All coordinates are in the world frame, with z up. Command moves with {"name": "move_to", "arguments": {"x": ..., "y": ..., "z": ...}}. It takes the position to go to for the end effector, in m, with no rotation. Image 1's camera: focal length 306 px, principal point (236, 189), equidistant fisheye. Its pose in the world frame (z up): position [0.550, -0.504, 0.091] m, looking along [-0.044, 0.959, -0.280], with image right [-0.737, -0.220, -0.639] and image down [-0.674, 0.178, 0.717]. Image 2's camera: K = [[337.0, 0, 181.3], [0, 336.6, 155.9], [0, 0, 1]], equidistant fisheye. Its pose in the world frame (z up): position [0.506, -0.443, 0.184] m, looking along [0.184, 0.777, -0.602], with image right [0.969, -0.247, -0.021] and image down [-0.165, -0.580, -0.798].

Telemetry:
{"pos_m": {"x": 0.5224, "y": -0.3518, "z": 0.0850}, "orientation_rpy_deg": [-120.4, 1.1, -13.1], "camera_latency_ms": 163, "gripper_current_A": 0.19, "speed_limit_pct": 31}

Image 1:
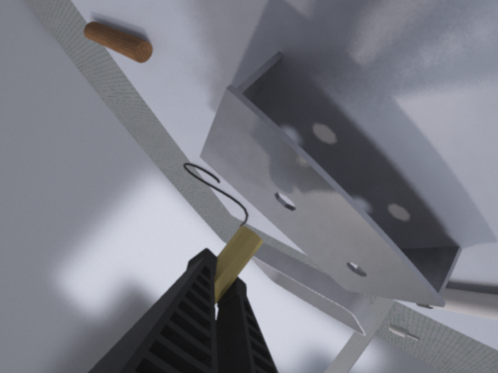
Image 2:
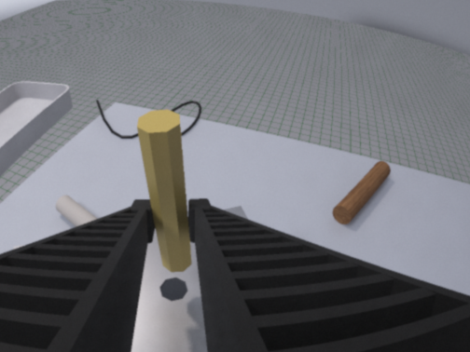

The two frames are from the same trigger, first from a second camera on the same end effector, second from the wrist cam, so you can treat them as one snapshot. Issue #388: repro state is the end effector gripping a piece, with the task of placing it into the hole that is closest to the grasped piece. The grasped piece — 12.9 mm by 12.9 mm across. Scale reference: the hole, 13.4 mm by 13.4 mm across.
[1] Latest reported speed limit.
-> 31%
